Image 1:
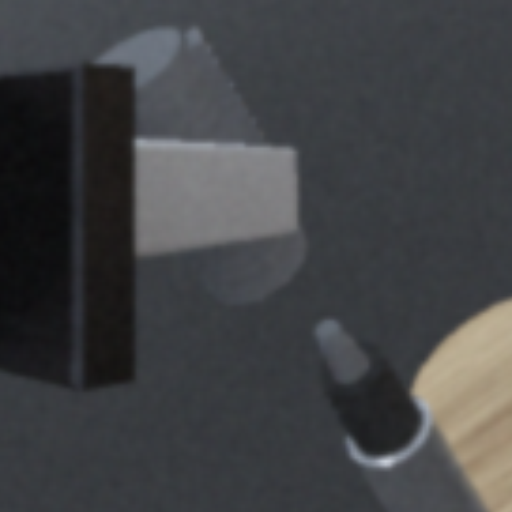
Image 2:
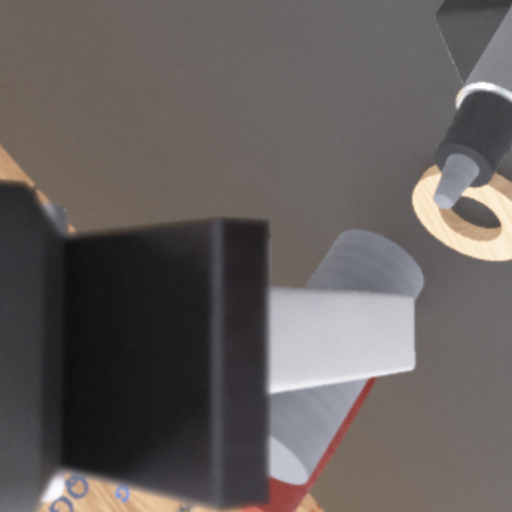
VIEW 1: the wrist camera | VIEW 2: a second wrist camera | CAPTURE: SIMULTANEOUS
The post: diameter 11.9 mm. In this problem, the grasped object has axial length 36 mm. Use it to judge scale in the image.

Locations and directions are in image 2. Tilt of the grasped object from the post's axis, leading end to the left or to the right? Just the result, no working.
right
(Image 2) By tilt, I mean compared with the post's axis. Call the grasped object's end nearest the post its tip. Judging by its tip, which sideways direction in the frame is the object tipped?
Right
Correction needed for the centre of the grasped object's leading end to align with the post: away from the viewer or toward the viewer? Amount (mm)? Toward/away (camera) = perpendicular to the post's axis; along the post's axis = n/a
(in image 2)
away, 2.6 mm
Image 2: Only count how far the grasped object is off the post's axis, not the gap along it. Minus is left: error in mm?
-3.8 mm
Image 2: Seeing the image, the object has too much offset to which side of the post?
The left
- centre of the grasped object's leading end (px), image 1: (258, 264)
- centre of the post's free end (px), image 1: (326, 328)
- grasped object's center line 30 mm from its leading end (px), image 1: (153, 103)
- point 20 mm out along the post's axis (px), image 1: (265, 230)
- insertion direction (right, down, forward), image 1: [0.49, 0.79, 0.37]
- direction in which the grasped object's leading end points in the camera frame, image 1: [0.49, 0.77, 0.40]
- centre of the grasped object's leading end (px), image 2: (380, 262)
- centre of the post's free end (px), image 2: (442, 201)
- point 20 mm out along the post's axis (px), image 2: (391, 291)
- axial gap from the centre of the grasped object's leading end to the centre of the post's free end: 17.9 mm
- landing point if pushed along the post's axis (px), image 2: (427, 182)
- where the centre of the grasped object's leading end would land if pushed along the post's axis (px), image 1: (313, 351)
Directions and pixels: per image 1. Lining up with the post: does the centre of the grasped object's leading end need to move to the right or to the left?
right
